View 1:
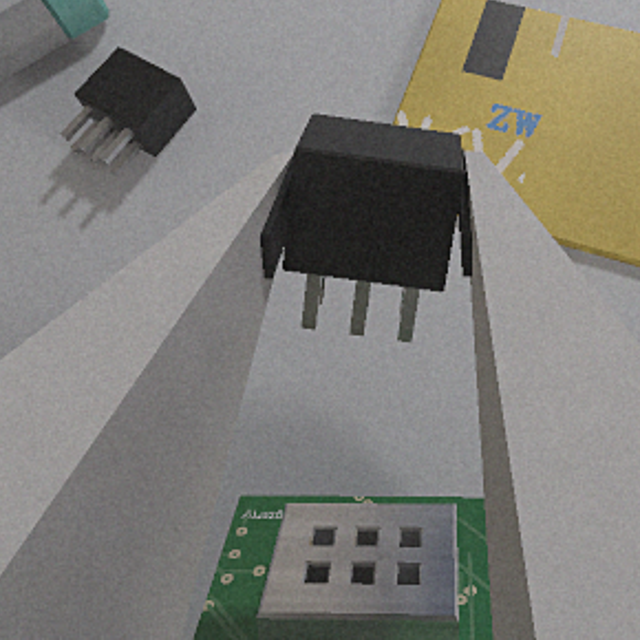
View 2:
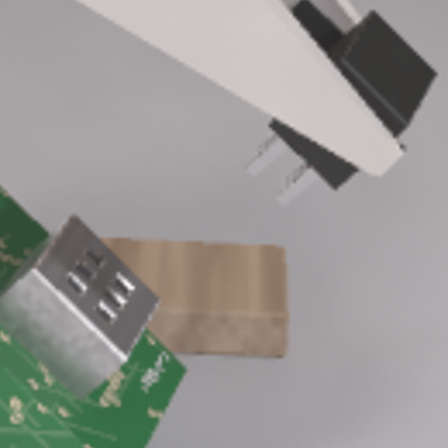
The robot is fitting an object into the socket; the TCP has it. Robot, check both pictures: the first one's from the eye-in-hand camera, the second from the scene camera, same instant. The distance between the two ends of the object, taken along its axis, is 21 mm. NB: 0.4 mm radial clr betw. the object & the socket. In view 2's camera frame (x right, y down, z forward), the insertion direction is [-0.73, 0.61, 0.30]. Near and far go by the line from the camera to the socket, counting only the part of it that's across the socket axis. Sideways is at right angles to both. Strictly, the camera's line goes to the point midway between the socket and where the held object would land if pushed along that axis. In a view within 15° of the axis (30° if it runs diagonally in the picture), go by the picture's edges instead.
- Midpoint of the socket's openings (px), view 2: (100, 284)
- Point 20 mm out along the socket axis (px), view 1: (357, 402)
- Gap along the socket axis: 27.7 mm
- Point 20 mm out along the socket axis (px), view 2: (210, 183)
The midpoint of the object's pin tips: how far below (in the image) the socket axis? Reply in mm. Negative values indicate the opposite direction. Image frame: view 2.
4.1
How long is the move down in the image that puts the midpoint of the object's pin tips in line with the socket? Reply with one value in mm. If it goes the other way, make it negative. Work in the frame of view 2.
-4.1
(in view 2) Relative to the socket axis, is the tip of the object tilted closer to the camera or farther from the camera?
Farther
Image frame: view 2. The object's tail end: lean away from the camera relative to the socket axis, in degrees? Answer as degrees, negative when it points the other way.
-9.1
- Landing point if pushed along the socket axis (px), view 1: (368, 525)
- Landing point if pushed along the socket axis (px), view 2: (123, 307)
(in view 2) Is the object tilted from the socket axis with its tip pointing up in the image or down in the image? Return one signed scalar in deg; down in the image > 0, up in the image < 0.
-0.3
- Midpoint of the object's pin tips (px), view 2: (277, 168)
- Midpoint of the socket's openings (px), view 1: (364, 554)
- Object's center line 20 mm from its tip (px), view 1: (382, 146)
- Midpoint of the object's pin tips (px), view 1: (359, 318)
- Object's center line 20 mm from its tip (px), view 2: (387, 69)
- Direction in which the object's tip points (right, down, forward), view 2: [-0.70, 0.56, 0.44]
